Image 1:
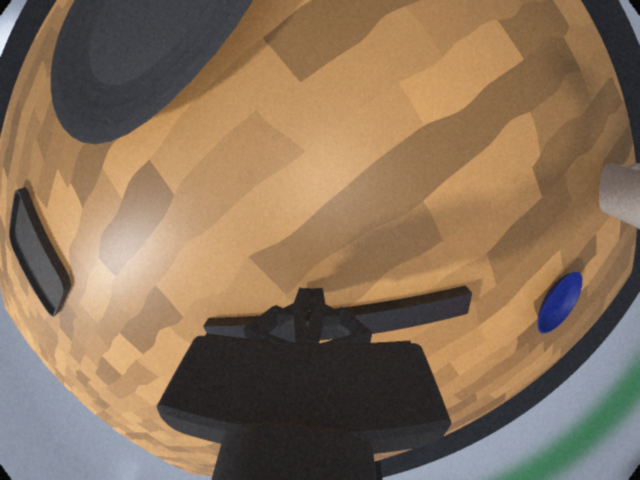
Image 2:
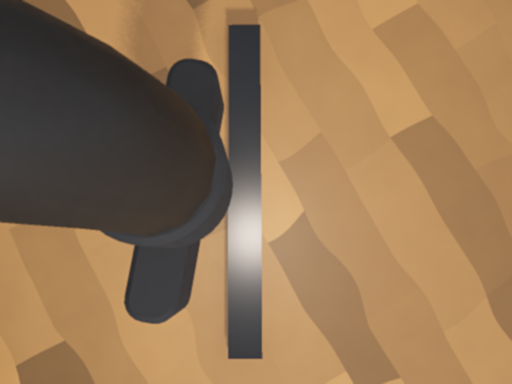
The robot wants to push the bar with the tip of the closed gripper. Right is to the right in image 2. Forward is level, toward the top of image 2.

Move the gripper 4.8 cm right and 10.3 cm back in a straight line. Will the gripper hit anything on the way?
Yes.
